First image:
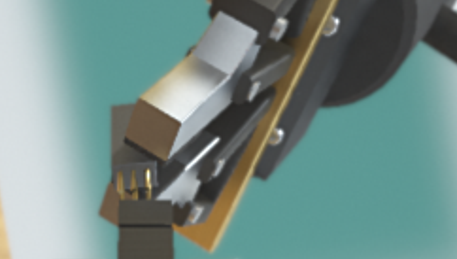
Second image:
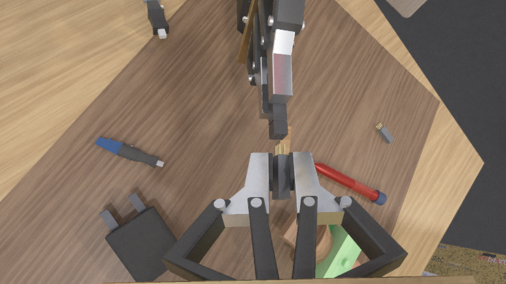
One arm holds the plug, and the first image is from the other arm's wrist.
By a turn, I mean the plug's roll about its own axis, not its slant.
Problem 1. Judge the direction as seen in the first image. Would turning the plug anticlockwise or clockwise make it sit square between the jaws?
Clockwise
